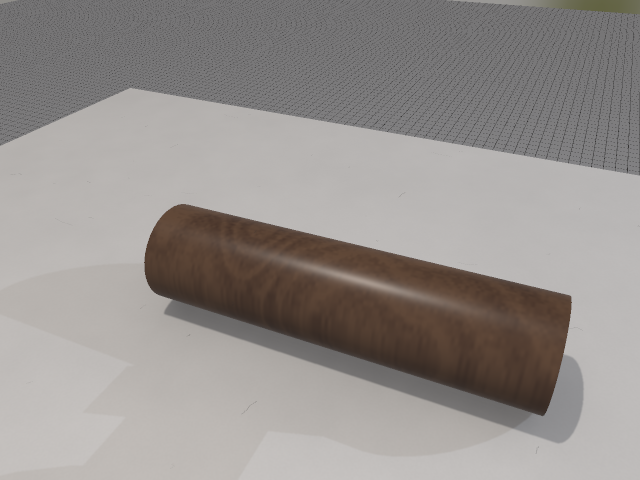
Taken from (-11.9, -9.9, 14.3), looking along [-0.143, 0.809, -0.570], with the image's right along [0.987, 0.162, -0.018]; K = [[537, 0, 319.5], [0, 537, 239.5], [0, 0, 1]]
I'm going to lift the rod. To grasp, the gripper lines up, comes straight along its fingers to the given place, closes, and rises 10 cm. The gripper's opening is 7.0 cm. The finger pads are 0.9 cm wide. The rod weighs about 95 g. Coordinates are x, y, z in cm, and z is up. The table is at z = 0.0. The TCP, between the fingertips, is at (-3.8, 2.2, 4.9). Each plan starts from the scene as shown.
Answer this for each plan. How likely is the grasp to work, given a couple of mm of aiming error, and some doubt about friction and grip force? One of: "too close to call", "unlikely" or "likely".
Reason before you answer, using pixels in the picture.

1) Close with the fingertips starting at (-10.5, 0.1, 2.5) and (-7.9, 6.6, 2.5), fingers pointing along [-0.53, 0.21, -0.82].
Open fingertips: (437, 394) and (508, 260)
Their height above the table: 2.5 cm
Way in: clear.
The fingers overlap it by 1.8 cm from their tips.
Width at the pads: 3.6 cm
Once gripped, the pads press on it about 15° from head-on.
Weight: about 95 g
Center of mass: (341, 295)
The pads can hold that.
Answer: likely

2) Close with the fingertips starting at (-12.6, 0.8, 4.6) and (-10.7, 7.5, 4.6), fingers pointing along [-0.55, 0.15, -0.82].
Open fingertips: (365, 313) and (433, 192)
Their height above the table: 4.6 cm
Way in: clear.
Between the pads: nothing. They close 0.7 cm short of it.
Answer: unlikely

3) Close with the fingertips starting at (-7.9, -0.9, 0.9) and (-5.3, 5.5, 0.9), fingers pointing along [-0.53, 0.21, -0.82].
Open fingertips: (528, 477) and (577, 319)
Their height above the table: 0.9 cm
Way in: clear.
The fingers overlap it by 0.4 cm from their tips.
They only catch its edge, so the first finger pushes it aside.
Answer: unlikely

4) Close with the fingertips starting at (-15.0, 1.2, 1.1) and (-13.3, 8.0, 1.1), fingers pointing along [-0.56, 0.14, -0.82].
Open fingertips: (285, 378) and (361, 256)
Their height above the table: 1.1 cm
Way in: clear.
The fingers overlap it by 3.5 cm from their tips.
Width at the pads: 3.7 cm
Once gripped, the pads press on it head-on.
Weight: about 95 g
Center of mass: (341, 295)
The pads can hold that.
Answer: likely

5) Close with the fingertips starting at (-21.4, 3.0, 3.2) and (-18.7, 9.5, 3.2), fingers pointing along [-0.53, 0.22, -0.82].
Open fingertips: (107, 273) and (239, 185)
Their height above the table: 3.2 cm
Way in: clear.
The fingers overlap it by 0.9 cm from their tips.
They meet a corner or a slope.
That's too steep for friction to hold.
Answer: unlikely
